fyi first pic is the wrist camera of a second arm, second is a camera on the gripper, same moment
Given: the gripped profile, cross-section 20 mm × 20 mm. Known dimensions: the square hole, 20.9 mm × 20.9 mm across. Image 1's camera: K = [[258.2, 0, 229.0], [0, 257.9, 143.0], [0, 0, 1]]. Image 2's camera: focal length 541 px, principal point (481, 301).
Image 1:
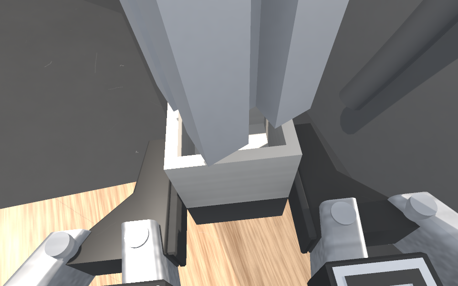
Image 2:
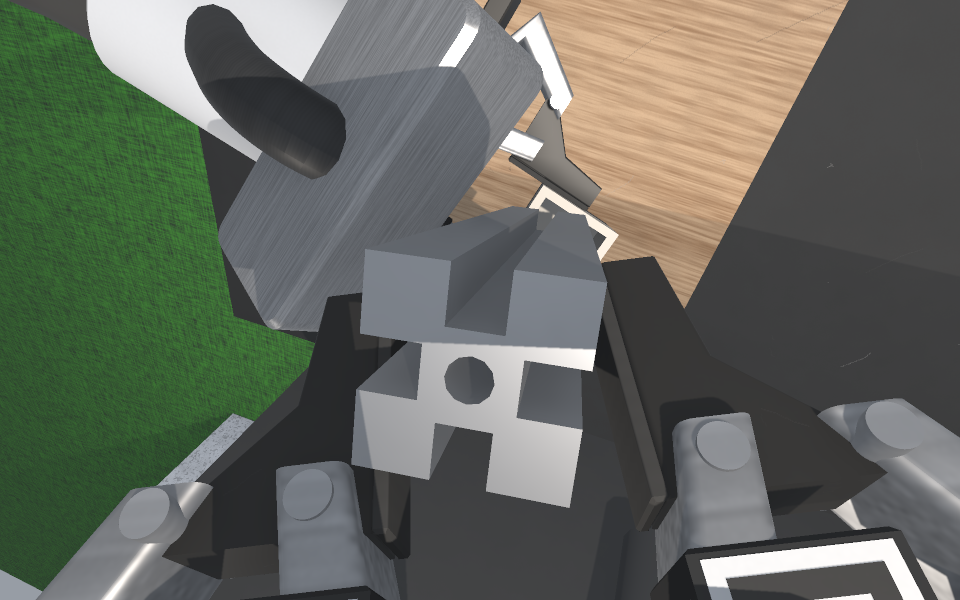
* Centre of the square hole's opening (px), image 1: (227, 109)
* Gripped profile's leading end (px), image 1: (229, 96)
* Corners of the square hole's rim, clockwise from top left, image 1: (179, 80), (267, 71), (286, 144), (177, 156)
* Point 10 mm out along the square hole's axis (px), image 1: (223, 73)
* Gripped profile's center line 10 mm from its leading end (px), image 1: (226, 52)
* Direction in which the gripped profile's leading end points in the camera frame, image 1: [0.06, 0.49, 0.87]
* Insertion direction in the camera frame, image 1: [0.06, 0.55, 0.83]
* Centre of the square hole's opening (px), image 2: (555, 247)
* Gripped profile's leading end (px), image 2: (543, 246)
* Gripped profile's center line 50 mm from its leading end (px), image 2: (527, 274)
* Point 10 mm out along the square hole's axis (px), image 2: (556, 253)
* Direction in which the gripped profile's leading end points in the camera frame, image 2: [0.17, -0.20, 0.96]
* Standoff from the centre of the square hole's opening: 7.9 mm
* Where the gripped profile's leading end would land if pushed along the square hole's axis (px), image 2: (543, 242)
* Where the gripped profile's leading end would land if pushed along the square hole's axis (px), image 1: (232, 123)
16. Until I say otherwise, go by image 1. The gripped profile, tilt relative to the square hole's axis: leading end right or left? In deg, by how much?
0°
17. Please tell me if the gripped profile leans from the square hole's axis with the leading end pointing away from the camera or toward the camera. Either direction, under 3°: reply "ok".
Away
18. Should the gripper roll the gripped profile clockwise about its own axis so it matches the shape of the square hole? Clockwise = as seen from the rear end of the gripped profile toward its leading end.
Yes
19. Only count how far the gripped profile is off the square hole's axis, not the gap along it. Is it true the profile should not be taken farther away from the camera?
No
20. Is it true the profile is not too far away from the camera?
Yes
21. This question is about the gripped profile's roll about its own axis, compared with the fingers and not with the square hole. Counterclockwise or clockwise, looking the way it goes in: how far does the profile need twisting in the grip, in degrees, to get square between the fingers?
counterclockwise, 14 degrees
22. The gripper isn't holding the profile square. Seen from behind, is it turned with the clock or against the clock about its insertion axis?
It's turned with the clock.
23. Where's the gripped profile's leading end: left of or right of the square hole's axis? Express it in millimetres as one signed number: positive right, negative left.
0.8
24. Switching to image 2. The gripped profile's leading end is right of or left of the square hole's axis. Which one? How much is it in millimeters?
Left, 3.6 mm
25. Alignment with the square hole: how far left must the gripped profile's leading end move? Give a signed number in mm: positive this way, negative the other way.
-3.6
